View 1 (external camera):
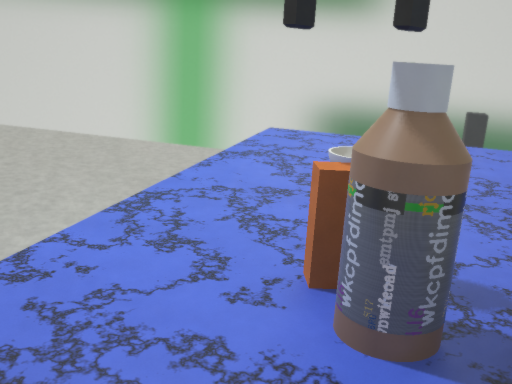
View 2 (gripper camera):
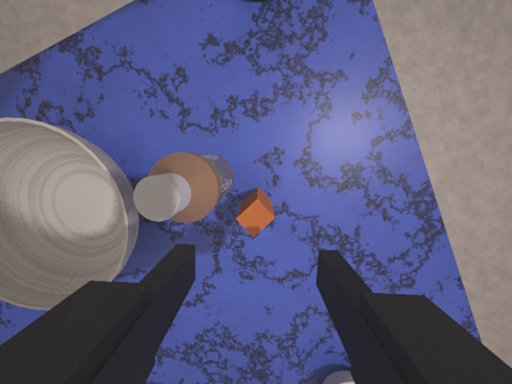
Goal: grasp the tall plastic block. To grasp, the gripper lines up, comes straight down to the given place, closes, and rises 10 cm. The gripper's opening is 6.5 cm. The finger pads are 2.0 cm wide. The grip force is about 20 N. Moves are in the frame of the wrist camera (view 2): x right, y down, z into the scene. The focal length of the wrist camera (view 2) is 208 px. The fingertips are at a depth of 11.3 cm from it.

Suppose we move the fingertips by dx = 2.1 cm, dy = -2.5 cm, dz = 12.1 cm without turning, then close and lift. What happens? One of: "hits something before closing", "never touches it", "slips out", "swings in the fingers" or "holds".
hits something before closing

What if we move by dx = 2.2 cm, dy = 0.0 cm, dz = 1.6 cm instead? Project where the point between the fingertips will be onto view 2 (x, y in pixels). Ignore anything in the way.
(291, 253)

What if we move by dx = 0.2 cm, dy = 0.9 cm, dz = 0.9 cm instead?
(260, 273)
